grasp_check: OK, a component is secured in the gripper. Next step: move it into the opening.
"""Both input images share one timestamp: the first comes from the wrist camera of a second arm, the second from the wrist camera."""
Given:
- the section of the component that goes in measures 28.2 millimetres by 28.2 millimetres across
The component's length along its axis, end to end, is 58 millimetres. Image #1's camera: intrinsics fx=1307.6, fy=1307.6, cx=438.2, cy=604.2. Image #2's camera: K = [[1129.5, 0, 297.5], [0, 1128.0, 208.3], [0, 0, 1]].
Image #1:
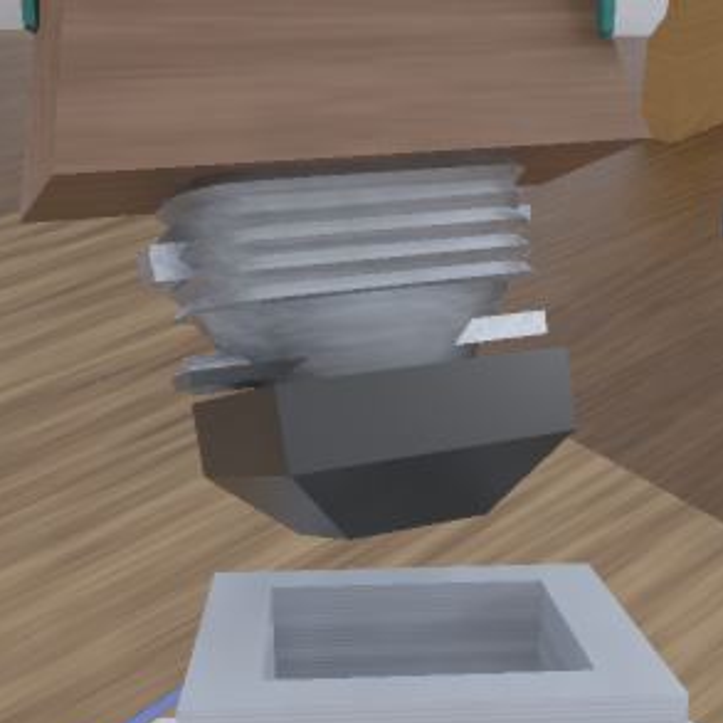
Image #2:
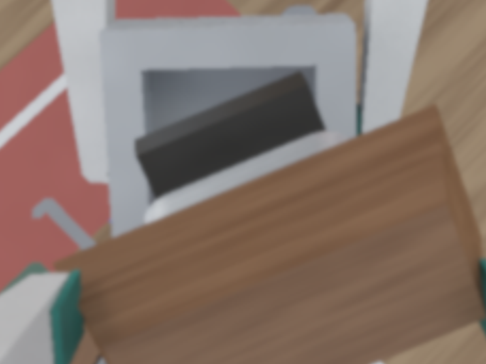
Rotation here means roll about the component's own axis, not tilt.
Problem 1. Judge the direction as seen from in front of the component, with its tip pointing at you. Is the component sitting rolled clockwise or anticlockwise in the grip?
clockwise
